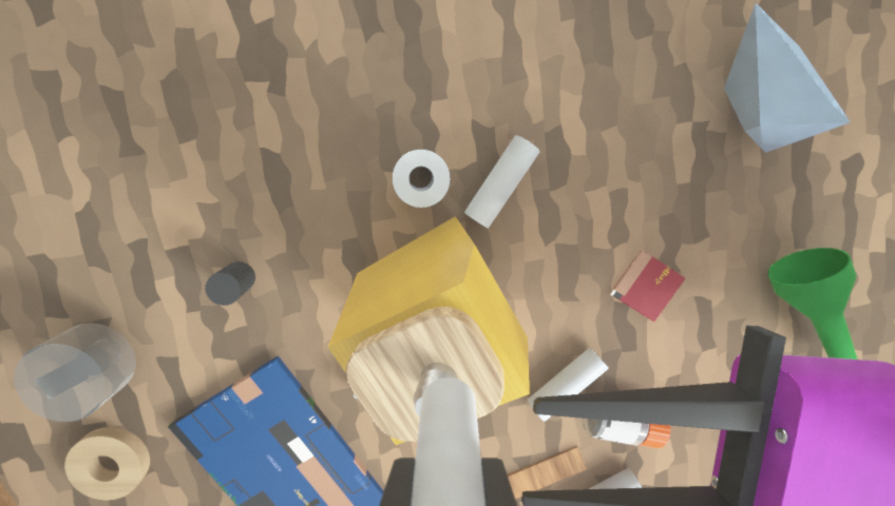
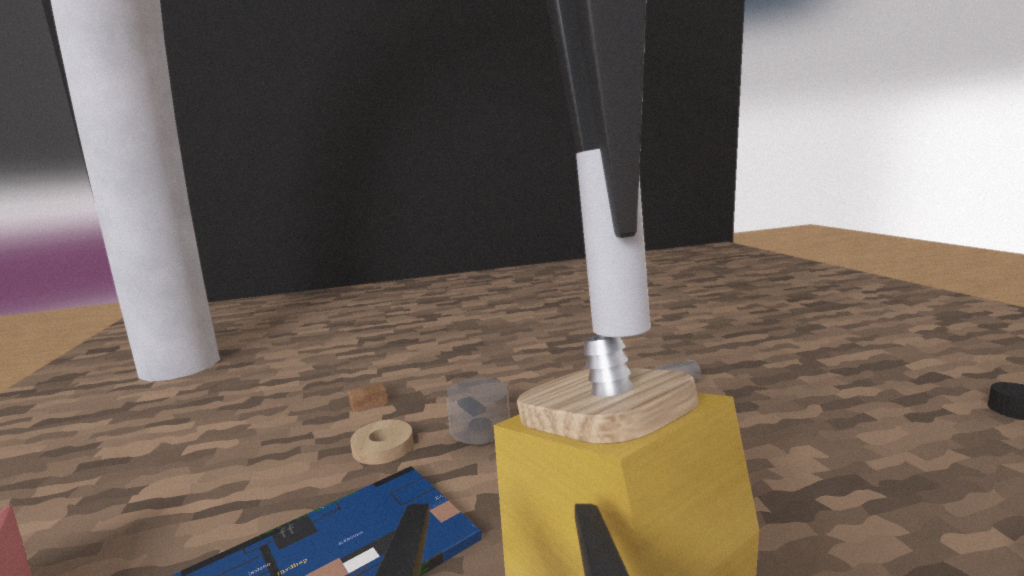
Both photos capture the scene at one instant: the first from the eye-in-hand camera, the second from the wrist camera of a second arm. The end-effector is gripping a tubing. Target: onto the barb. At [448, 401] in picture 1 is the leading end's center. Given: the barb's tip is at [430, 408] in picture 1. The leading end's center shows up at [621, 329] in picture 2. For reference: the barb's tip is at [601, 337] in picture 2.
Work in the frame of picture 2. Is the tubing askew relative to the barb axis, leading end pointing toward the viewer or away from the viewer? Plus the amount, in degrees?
Away, 7°
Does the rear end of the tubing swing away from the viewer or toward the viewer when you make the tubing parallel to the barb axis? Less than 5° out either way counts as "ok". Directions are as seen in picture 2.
Away
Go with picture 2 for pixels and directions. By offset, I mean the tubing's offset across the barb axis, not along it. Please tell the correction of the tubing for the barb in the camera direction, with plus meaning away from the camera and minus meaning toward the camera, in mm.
+4 mm
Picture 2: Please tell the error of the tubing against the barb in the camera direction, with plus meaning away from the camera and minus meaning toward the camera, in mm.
-4 mm
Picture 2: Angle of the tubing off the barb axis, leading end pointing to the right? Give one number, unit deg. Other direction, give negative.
-6
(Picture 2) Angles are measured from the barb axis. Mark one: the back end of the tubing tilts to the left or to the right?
right
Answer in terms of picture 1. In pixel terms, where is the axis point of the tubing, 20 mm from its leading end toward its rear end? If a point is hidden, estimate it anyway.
[448, 449]
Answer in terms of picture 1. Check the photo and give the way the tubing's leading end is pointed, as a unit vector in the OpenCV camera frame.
[0.00, -0.26, 0.97]
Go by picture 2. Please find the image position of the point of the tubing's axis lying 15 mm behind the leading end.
[616, 272]
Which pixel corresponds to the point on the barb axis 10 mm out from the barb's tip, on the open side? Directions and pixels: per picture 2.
[593, 301]
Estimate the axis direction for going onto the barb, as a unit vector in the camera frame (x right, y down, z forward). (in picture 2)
[0.21, 0.98, 0.04]
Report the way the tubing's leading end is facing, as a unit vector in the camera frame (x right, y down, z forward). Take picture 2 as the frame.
[0.12, 0.98, 0.17]
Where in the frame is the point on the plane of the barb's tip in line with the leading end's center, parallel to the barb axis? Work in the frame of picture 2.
[622, 335]
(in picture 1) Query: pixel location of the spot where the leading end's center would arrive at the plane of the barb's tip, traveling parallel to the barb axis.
[449, 397]
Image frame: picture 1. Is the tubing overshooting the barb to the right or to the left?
right
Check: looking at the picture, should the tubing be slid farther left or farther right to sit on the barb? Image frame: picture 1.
Farther left
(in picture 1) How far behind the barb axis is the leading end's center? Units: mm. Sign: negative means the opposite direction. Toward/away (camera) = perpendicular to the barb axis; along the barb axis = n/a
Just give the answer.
-5
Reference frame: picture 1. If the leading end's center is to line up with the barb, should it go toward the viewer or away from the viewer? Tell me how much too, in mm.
Away, 5 mm
